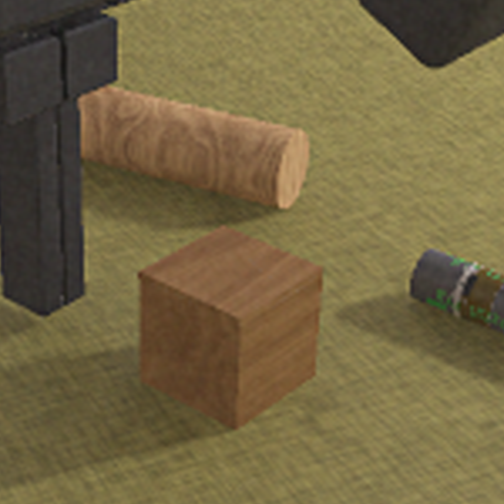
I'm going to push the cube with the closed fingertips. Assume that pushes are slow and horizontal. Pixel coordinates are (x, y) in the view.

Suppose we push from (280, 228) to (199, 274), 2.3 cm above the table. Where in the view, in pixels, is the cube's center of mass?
(229, 324)

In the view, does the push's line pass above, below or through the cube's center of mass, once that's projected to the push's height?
Above it

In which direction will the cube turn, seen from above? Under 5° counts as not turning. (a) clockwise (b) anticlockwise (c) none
b
